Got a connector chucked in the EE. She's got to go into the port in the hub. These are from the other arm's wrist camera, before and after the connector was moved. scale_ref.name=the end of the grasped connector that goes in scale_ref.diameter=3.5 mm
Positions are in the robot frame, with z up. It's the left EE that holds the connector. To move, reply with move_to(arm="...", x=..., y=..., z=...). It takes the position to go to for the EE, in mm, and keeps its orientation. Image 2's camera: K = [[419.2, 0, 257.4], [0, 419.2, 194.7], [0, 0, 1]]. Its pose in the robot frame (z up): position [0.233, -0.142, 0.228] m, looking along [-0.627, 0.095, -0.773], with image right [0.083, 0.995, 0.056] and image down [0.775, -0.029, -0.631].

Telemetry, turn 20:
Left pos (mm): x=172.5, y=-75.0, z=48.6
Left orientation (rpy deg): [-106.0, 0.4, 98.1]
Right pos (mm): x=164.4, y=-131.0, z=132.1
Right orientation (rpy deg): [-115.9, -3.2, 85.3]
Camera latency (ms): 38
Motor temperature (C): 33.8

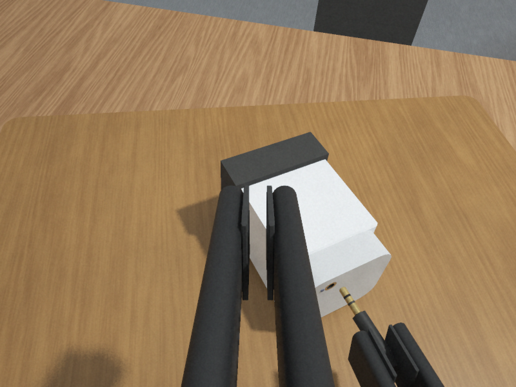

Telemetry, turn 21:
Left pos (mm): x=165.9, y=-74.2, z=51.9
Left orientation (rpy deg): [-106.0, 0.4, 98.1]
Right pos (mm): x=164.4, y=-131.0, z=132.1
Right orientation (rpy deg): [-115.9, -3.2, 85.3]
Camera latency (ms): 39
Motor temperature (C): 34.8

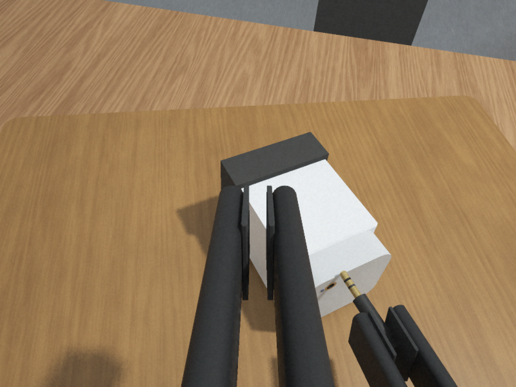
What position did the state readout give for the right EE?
x=164.4, y=-131.0, z=132.1
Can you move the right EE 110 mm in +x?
move_to(arm="right", x=274.4, y=-131.0, z=132.1)
